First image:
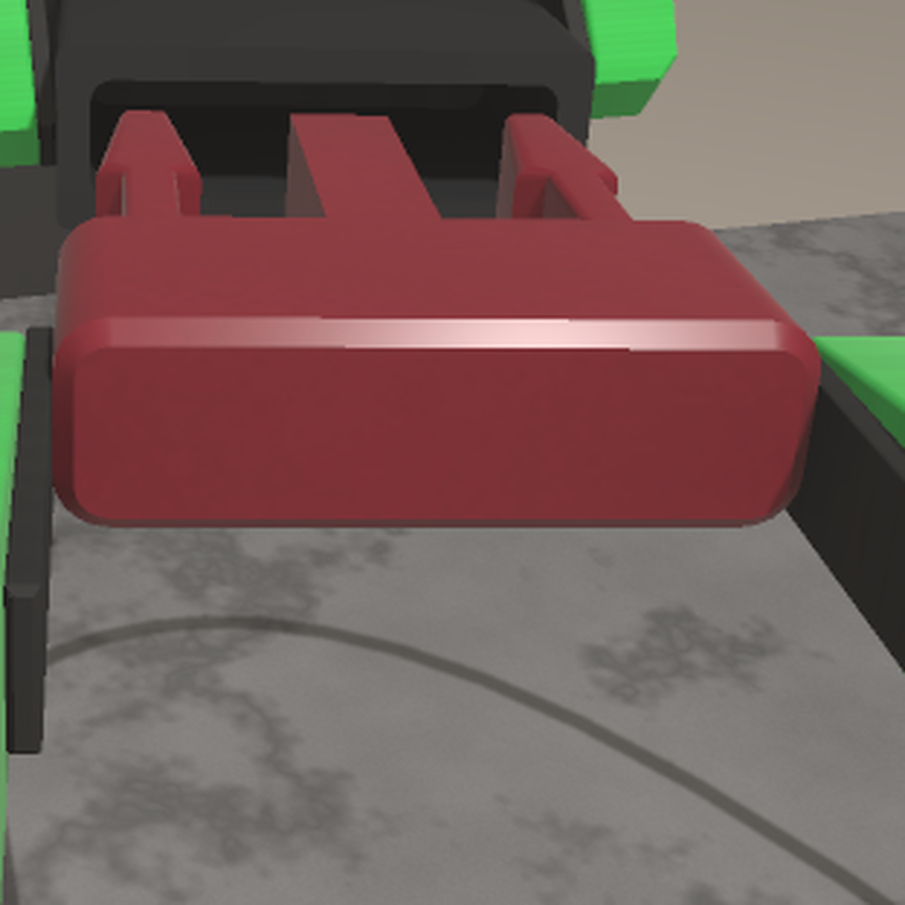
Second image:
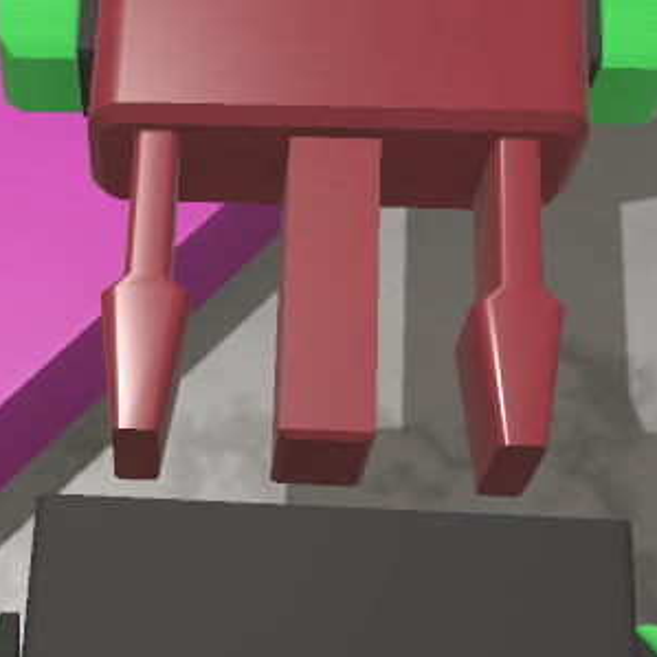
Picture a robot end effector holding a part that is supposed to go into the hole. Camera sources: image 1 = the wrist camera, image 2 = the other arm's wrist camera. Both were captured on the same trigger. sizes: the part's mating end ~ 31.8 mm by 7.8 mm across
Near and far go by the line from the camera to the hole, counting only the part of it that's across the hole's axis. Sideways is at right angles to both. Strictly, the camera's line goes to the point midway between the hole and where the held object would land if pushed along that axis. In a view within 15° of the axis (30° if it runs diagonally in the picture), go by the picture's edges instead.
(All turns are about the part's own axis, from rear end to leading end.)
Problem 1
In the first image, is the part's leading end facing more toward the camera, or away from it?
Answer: away
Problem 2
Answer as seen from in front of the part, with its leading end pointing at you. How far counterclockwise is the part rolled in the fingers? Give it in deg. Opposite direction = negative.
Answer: 0.0
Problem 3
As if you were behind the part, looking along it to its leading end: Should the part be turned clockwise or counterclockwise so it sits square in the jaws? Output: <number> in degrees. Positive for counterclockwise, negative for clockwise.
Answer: 0.0
